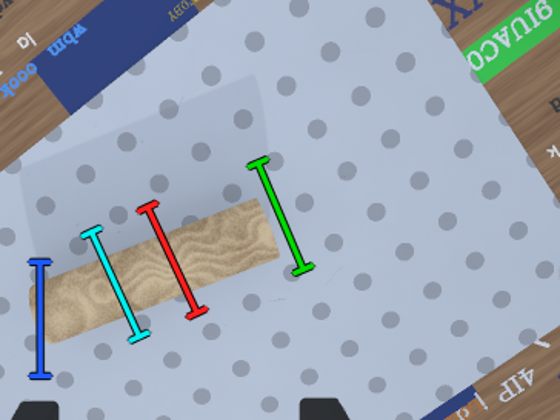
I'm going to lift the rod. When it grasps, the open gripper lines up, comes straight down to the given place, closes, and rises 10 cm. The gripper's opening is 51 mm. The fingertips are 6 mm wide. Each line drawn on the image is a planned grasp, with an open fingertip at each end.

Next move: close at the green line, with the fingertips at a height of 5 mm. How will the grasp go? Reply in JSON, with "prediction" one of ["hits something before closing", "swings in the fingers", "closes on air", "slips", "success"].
{"prediction": "closes on air"}
